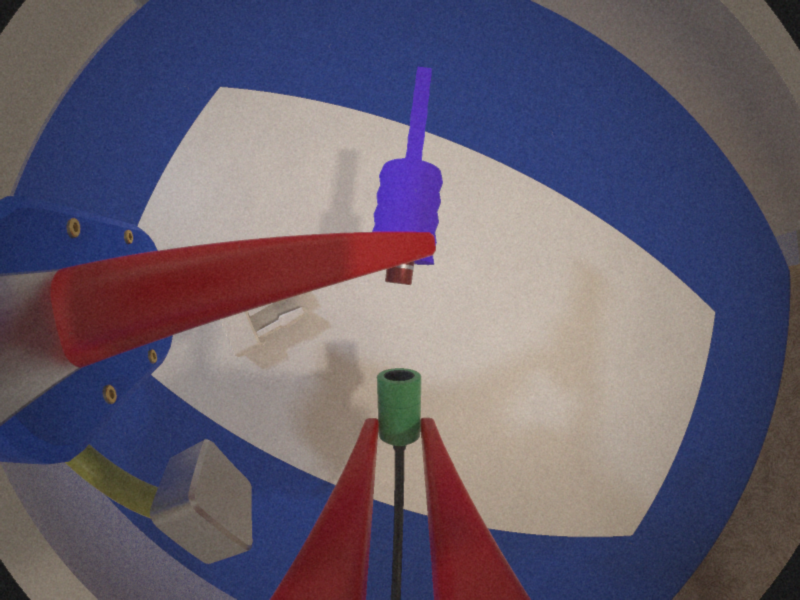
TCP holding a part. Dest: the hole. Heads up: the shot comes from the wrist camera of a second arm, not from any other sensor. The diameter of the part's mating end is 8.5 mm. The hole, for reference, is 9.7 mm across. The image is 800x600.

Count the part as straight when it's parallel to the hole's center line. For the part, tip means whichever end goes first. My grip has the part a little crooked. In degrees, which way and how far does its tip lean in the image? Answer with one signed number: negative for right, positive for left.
8°

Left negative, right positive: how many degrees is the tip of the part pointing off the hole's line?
-8°

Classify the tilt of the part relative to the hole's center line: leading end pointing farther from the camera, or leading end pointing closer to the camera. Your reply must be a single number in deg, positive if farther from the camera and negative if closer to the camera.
-4
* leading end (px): (398,283)
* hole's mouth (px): (399,375)
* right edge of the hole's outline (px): (413,375)
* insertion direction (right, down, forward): [0.01, 0.99, 0.11]
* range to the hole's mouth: 9.9 cm
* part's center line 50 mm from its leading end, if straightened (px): (396,133)
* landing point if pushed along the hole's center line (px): (398,375)
